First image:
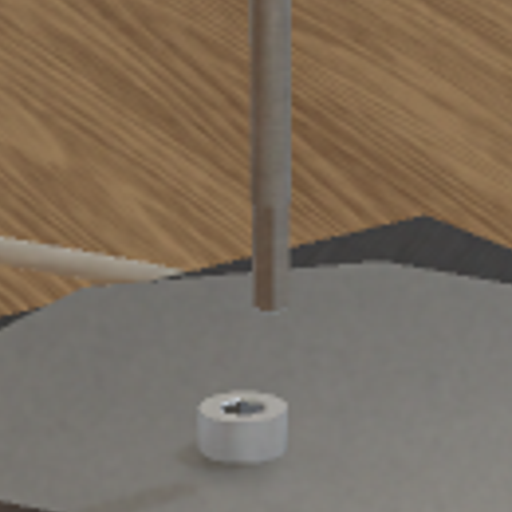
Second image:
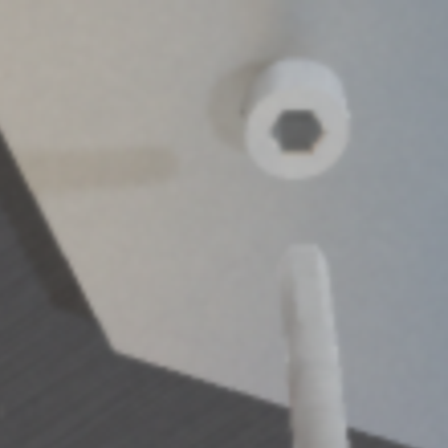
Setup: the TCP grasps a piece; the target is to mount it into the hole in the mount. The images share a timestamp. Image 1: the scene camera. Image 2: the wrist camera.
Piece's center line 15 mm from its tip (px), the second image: (314, 381)
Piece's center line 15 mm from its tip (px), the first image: (270, 146)
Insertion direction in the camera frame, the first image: [-0.02, 0.96, 0.27]
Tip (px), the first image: (270, 307)
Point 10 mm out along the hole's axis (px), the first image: (242, 301)
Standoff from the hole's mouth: 11 mm
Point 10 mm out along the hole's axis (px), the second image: (304, 206)
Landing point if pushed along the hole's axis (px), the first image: (271, 420)
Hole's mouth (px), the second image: (297, 133)
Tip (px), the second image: (302, 261)
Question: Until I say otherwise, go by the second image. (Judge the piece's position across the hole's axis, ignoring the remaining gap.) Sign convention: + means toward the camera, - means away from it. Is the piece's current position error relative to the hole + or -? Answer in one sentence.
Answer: The error is -.
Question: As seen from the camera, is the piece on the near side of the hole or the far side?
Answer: far
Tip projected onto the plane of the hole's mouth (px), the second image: (294, 183)
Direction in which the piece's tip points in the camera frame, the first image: [-0.03, 0.96, 0.27]
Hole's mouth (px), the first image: (243, 407)
